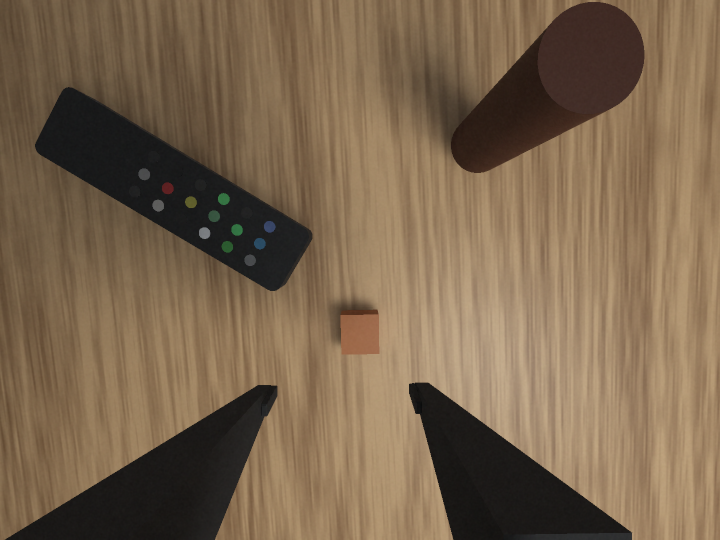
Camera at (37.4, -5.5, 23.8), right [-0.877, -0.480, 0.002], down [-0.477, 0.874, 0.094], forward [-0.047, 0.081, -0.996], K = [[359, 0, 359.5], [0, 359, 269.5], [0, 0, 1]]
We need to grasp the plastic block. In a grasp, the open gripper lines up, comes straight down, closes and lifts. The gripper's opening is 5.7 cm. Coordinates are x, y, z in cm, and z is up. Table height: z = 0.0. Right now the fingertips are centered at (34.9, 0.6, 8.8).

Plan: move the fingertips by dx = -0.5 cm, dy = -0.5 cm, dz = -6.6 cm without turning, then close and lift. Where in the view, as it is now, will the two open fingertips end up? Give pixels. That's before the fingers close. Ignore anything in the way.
(313, 341) and (405, 339)

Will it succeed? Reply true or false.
false

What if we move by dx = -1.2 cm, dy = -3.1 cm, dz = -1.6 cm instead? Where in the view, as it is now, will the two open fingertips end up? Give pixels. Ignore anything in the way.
(338, 332) and (458, 330)

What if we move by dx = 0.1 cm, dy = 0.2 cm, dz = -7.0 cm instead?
(300, 344) and (391, 343)

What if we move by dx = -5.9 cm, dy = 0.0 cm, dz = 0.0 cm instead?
(395, 451) and (524, 449)

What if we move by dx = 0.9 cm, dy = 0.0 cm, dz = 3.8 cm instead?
(226, 426) and (400, 423)

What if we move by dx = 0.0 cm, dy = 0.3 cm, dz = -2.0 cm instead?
(284, 377) and (400, 376)

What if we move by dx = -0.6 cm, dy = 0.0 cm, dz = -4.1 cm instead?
(303, 363) and (407, 361)

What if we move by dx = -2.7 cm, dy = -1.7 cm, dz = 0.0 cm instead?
(349, 386) and (481, 384)
